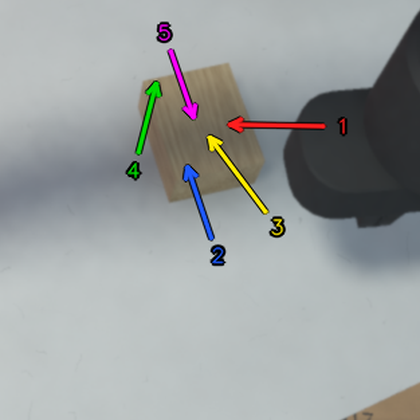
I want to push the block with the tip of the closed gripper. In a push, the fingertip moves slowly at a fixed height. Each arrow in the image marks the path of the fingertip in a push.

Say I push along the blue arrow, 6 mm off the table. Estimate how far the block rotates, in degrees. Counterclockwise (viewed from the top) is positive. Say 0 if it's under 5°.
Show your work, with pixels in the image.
The push goes from (211, 238) to (187, 167).
In the image, it goes mostly up.
The center of mass is at (199, 132). Projected to the push's height, it's at (196, 140).
The push's line passes left of the center of mass.
Pushing up, left of the center of mass, turns it clockwise.
Answer: -10
